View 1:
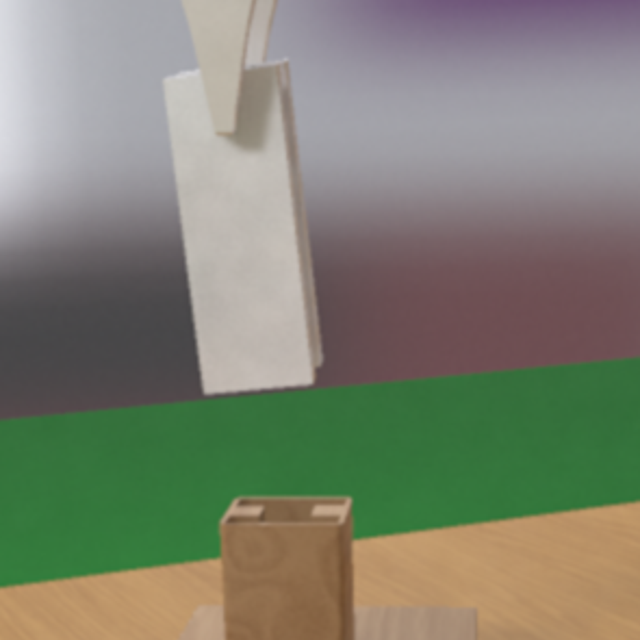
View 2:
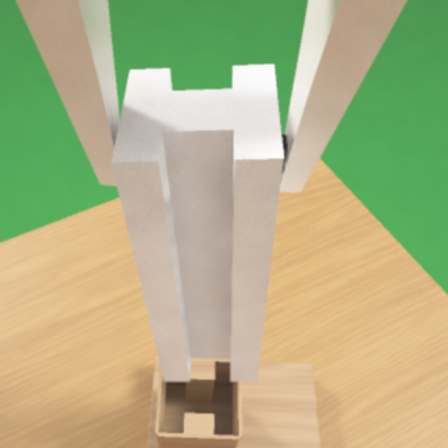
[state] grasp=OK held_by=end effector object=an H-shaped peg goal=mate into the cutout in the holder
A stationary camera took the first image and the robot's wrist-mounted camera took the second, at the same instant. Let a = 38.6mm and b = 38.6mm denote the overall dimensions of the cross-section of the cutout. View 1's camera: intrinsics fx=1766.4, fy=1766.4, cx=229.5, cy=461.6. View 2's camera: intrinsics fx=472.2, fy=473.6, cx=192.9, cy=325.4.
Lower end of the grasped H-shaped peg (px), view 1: [264, 376]
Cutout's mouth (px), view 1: [287, 510]
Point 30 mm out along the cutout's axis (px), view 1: [284, 425]
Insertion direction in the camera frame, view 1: [0.04, 0.98, 0.19]
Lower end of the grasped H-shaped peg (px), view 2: [211, 341]
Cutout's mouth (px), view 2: [199, 396]
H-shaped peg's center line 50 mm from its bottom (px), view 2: [206, 262]
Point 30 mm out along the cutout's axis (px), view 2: [201, 372]
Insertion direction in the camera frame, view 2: [-0.01, 0.48, 0.88]
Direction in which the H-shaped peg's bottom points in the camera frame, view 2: [0.06, 0.55, 0.83]
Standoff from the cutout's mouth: 46 mm
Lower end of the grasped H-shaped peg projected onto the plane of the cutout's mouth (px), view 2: [206, 383]
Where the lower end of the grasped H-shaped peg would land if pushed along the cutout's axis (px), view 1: [268, 508]
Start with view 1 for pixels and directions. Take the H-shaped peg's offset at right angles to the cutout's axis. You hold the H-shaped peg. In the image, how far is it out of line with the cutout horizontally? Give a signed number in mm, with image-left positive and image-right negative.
+6 mm
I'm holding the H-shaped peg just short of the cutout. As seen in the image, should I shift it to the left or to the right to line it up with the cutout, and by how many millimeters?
To the right, 6 mm
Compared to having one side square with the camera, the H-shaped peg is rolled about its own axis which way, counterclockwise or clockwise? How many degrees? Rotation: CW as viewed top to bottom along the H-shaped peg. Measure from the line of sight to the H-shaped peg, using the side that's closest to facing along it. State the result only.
Clockwise, 8°
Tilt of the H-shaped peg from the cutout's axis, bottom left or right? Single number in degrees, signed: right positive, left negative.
5
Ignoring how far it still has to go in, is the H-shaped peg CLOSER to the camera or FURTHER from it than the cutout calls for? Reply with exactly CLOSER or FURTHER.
FURTHER
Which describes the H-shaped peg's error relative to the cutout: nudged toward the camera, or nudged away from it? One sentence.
It's nudged away from the camera.
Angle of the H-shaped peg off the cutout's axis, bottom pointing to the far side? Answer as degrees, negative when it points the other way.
4
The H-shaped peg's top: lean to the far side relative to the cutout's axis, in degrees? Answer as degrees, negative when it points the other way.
-4
